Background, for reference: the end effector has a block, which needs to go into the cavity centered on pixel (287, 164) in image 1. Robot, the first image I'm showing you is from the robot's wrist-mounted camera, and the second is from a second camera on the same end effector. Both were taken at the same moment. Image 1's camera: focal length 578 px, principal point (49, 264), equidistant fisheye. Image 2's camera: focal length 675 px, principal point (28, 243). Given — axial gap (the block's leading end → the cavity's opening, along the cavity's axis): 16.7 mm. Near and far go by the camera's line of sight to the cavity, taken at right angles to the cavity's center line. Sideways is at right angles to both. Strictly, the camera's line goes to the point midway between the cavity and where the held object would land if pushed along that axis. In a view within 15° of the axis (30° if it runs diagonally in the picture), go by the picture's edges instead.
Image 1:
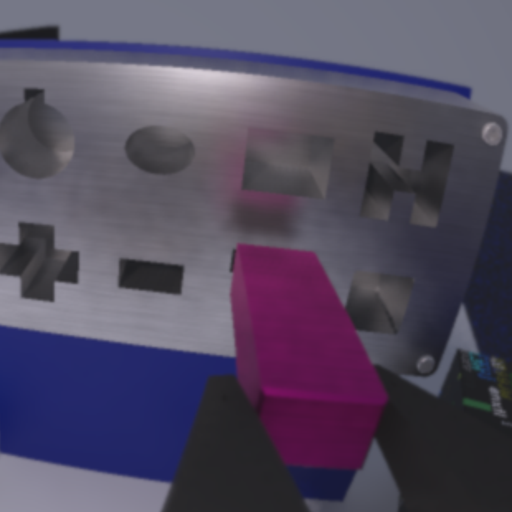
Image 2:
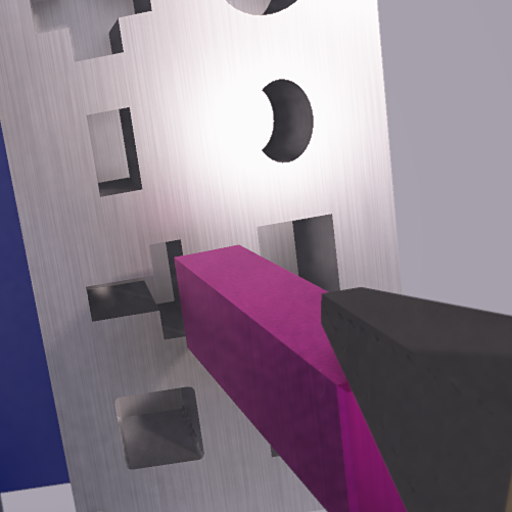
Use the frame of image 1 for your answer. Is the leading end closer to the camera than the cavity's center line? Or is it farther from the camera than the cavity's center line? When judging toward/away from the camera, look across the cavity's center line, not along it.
farther
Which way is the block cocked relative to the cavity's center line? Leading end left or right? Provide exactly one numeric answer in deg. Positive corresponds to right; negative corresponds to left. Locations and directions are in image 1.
-3
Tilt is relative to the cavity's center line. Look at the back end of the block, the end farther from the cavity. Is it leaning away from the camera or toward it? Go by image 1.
Toward it
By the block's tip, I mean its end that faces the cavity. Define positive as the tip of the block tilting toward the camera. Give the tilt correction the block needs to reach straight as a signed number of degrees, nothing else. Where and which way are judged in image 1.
5
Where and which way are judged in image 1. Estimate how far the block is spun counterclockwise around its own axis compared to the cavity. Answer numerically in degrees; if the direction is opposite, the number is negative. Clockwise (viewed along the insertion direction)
0
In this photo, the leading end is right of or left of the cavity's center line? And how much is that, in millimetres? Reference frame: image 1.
left, 11.7 mm
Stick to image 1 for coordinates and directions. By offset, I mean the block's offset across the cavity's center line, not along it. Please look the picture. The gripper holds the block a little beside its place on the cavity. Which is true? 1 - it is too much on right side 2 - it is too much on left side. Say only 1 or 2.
2
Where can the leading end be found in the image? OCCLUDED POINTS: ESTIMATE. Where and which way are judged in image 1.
(271, 272)
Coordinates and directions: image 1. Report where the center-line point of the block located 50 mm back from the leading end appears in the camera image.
(300, 372)
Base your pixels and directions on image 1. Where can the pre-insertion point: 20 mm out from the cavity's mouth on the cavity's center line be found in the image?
(297, 187)
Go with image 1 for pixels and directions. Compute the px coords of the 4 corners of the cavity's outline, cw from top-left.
(248, 127), (334, 138), (324, 199), (241, 189)
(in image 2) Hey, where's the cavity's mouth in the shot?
(299, 268)
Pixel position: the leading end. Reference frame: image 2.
(211, 295)
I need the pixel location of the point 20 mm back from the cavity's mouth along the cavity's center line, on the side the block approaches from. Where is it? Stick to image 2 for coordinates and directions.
(333, 291)
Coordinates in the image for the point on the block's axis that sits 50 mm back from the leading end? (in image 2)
(327, 391)
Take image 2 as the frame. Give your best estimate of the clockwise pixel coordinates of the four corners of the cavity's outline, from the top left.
(256, 226), (332, 213), (342, 310), (268, 322)
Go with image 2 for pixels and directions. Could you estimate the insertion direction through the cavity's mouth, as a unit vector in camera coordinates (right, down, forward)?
[0.04, -0.19, 0.98]
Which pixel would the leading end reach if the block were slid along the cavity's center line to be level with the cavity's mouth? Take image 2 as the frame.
(196, 276)
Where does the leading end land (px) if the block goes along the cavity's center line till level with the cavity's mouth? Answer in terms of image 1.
(267, 245)
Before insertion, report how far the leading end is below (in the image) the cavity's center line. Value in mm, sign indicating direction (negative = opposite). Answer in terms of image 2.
2.2
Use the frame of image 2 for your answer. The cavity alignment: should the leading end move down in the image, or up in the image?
up
